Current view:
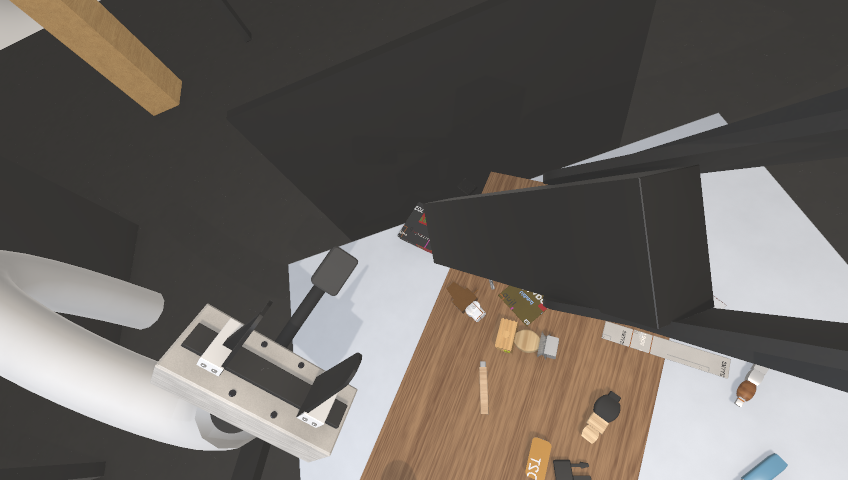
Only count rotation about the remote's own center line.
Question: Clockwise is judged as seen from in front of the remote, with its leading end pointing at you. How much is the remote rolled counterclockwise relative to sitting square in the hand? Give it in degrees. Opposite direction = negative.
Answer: -12
